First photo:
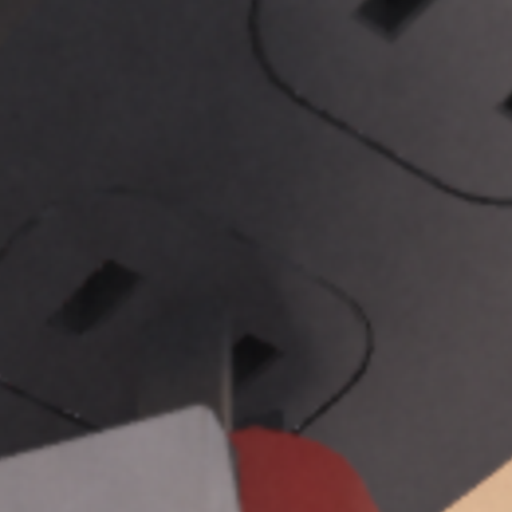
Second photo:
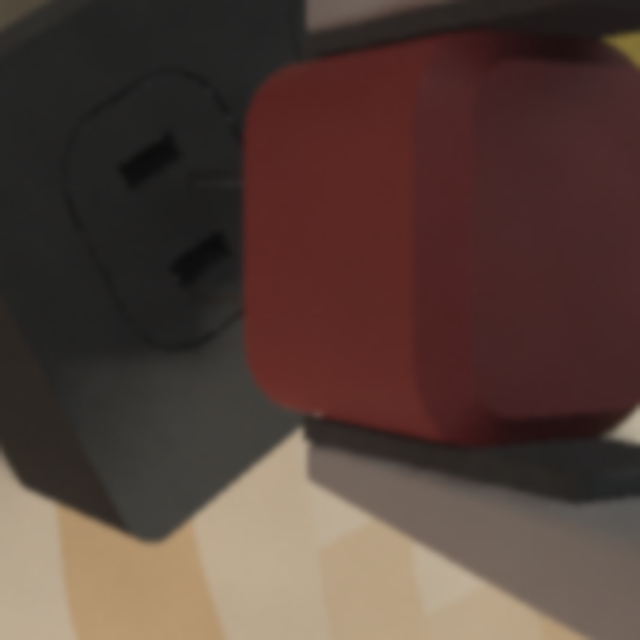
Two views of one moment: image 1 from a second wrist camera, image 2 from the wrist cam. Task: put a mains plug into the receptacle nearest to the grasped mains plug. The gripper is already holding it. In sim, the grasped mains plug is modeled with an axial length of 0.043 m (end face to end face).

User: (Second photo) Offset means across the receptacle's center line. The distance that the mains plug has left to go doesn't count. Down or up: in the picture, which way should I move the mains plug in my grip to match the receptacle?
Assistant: up
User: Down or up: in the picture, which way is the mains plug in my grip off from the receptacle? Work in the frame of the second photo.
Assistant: down
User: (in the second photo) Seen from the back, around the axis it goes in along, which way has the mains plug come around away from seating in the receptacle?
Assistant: Clockwise
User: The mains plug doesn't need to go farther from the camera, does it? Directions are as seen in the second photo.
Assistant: No, it doesn't.
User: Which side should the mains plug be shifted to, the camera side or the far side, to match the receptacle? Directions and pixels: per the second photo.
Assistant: The camera side, 2.9 mm.
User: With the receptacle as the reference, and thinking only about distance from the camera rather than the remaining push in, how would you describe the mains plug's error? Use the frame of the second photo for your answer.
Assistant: Further from the camera than the target
